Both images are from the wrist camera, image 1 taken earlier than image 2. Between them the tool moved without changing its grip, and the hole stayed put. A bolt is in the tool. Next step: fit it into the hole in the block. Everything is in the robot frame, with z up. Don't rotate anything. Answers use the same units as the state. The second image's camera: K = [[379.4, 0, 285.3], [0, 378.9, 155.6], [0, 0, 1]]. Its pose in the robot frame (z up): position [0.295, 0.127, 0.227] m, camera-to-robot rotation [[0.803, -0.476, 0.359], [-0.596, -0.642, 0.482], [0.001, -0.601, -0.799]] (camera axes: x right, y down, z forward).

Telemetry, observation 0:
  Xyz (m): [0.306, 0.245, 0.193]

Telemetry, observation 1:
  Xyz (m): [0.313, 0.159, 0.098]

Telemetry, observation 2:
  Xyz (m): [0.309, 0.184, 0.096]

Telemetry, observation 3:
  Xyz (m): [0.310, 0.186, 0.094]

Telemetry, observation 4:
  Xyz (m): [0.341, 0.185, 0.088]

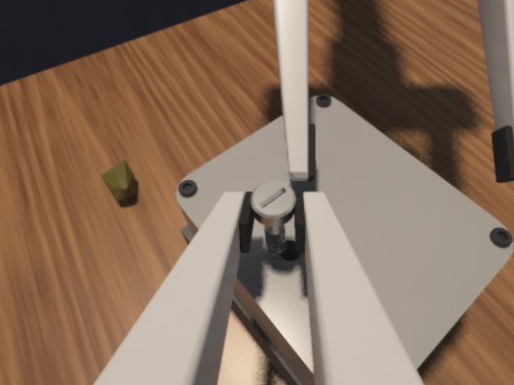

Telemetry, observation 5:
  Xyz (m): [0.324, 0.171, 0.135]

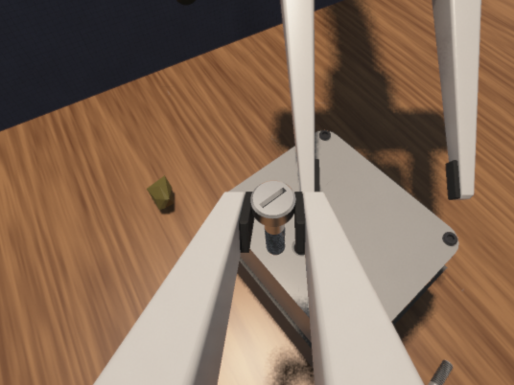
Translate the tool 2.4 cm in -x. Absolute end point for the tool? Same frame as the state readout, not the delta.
[0.300, 0.171, 0.135]
